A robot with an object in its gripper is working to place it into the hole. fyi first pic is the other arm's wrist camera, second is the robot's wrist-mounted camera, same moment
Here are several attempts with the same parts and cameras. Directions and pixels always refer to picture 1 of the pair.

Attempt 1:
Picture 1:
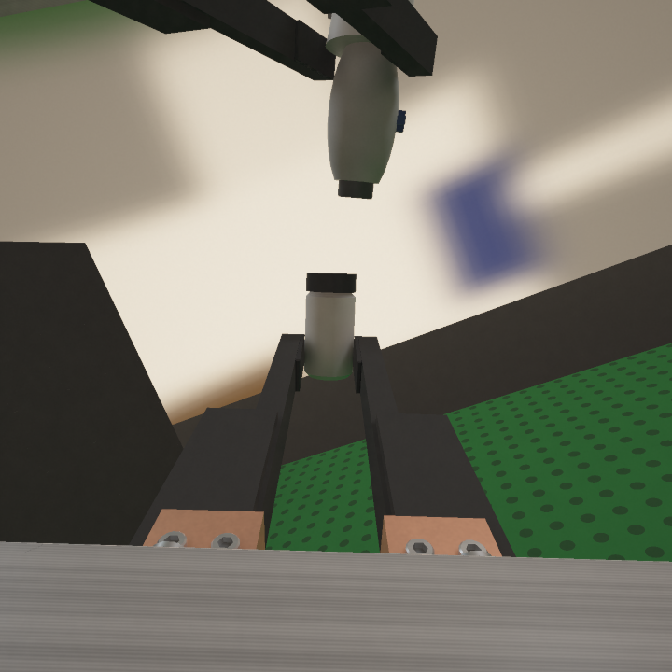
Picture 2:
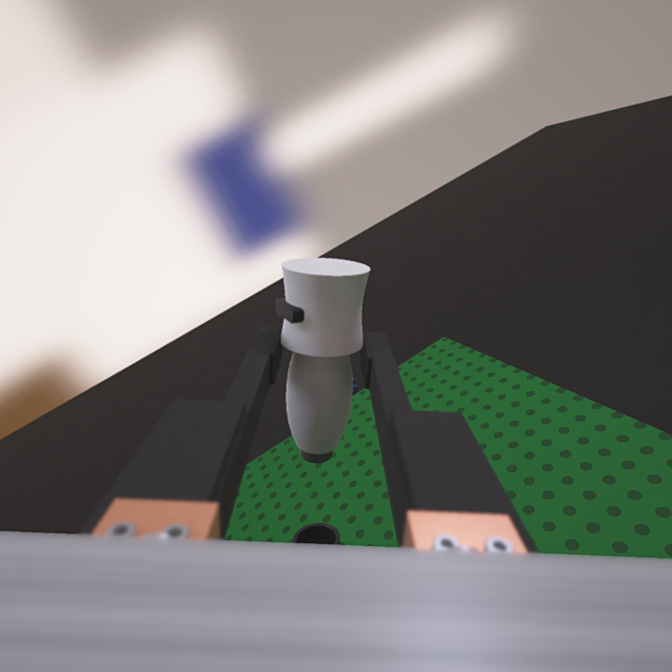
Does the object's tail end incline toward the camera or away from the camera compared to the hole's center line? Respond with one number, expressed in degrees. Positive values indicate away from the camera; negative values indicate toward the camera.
-10

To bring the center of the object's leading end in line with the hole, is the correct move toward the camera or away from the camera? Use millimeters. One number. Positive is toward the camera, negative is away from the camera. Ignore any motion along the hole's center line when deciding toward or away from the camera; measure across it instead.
+11.7
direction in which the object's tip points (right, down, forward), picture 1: [-0.08, 0.95, 0.32]
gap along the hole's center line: 30.2 mm

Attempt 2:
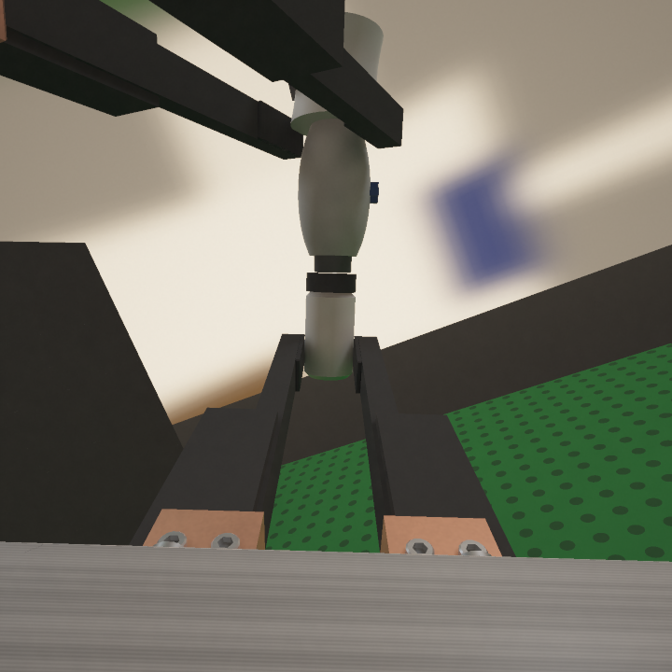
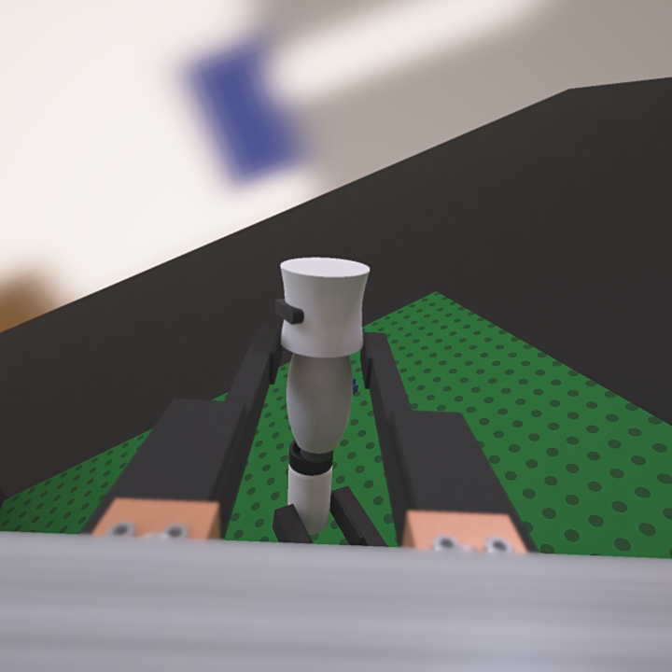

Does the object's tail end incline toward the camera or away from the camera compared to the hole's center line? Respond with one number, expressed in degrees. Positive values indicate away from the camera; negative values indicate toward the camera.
-1

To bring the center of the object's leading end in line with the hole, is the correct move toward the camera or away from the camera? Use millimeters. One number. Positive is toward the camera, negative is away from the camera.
-4.4
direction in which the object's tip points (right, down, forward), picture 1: [-0.02, 0.99, 0.16]
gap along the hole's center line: 0.3 mm

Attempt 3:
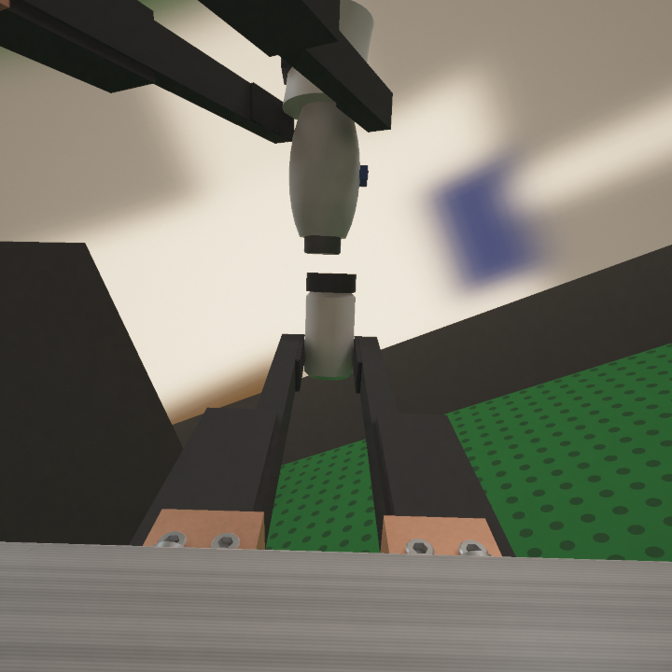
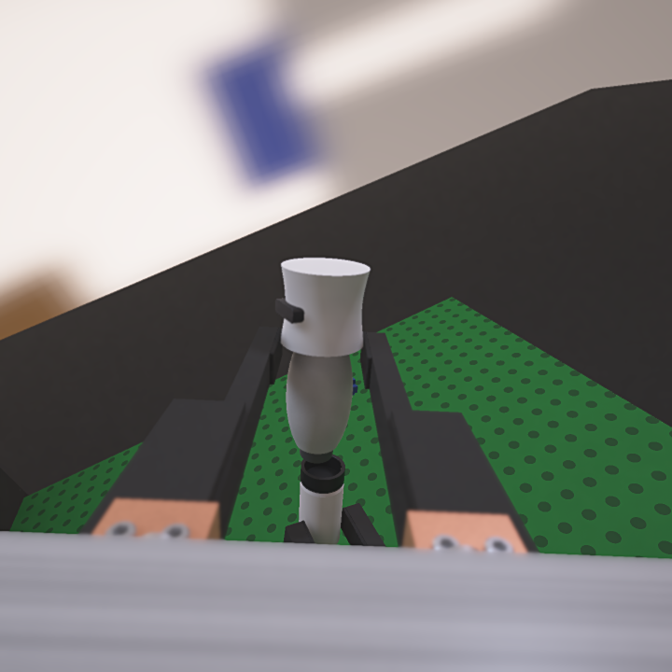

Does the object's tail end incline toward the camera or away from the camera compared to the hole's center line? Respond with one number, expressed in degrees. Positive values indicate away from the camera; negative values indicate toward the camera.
0

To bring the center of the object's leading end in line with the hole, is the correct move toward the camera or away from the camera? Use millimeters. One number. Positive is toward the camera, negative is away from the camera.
-0.2
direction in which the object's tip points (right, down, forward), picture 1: [-0.03, 0.99, 0.15]
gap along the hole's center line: 7.2 mm
